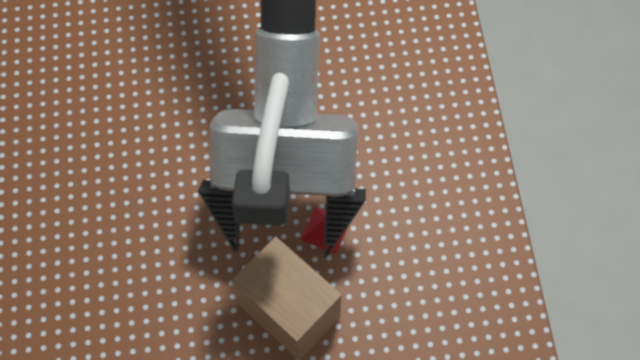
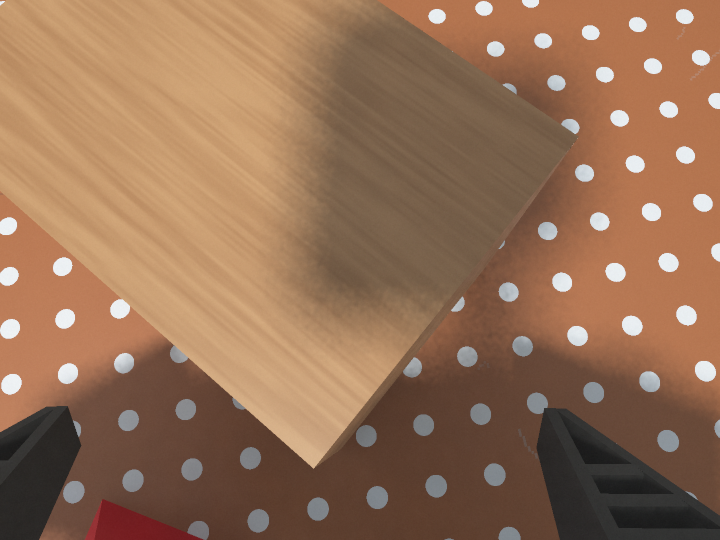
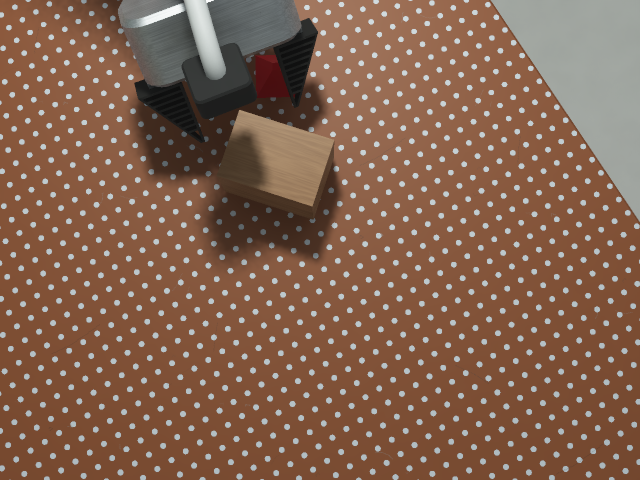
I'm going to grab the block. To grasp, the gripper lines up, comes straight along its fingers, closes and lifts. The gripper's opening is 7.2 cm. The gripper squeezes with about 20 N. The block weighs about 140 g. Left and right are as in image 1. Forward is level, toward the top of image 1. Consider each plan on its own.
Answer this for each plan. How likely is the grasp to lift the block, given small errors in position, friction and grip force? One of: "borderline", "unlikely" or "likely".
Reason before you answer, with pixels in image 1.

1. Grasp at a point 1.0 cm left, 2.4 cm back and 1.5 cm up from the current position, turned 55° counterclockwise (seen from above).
Open fingertips: [238, 307] and [295, 242]
Their height above the table: 5.2 cm
Way in: clear.
The fingers overlap it by 1.9 cm from their tips.
Width at the pads: 5.2 cm
Once gripped, the pads press on it head-on.
Weight: about 140 g
Center of mass: [287, 299]
The pads can hold that.
Answer: likely

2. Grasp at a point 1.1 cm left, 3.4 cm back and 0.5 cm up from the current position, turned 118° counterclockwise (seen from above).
Open fingertips: [249, 251] and [283, 328]
Their height above the table: 4.1 cm
Way in: a finger hits the block at [278, 327].
Answer: unlikely
